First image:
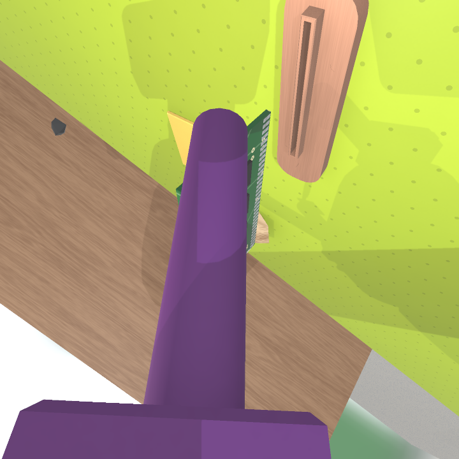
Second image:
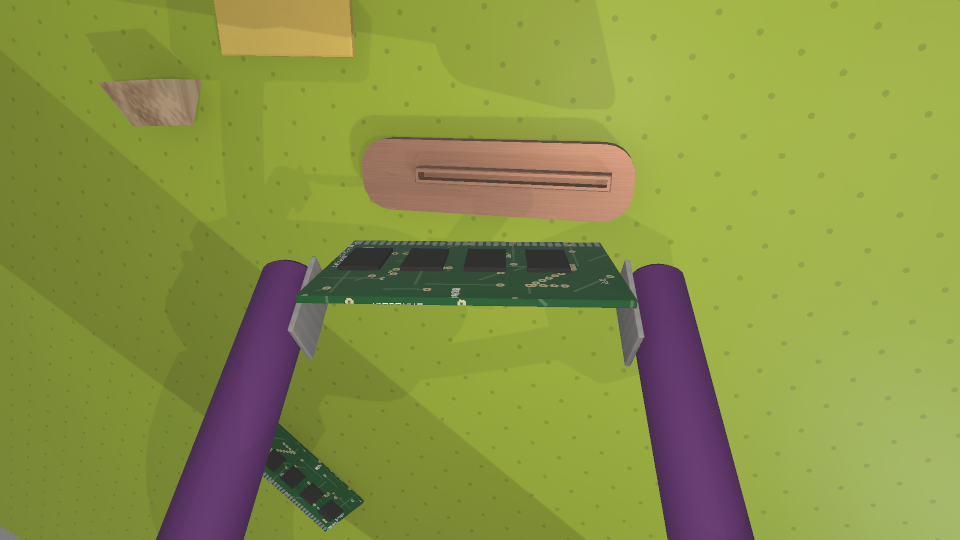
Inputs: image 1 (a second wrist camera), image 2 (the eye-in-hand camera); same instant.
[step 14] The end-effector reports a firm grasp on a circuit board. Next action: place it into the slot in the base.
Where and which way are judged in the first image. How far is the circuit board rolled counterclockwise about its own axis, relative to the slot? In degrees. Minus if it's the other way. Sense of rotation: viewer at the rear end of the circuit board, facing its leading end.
0.5
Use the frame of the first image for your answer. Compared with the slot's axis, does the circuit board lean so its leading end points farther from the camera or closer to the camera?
Farther
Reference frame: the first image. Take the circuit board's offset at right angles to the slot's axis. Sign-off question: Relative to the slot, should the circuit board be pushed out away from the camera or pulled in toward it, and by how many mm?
Out away from the camera, 3.8 mm
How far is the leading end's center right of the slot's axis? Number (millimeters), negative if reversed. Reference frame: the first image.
8.4
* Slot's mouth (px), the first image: [298, 103]
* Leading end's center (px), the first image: [259, 190]
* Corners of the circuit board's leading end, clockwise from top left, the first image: [266, 112], [270, 114], [255, 241], [252, 240]
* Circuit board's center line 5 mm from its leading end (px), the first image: [251, 199]
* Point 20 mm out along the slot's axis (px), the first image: [274, 134]
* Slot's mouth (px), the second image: [508, 179]
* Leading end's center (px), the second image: [475, 244]
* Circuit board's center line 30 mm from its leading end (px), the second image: [466, 285]
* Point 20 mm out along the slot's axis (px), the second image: [496, 190]
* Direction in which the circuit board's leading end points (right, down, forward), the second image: [0.05, -0.34, 0.94]
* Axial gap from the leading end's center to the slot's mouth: 45.9 mm
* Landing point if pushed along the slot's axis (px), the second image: [508, 206]
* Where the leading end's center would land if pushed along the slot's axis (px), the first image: [318, 110]
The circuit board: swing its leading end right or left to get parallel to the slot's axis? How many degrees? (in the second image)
Right, 11.0°
